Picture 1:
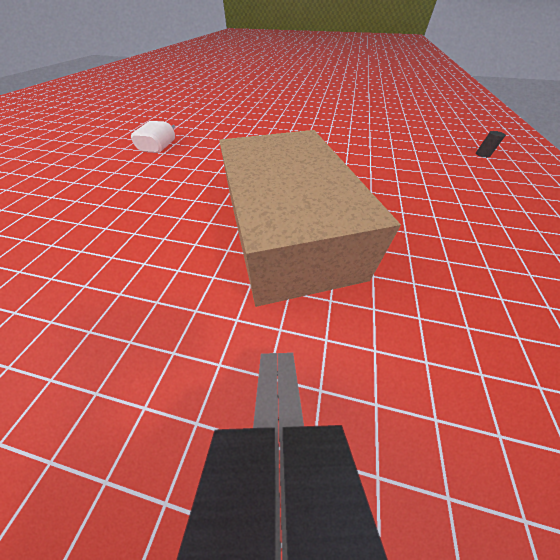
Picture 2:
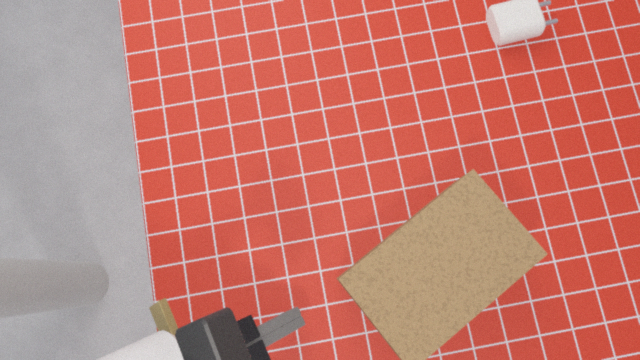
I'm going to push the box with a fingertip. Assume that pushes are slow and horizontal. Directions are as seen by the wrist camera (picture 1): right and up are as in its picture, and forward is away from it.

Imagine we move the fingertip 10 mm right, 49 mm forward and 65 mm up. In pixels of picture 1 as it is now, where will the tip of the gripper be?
(291, 252)

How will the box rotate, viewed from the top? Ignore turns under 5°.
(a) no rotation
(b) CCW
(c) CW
a
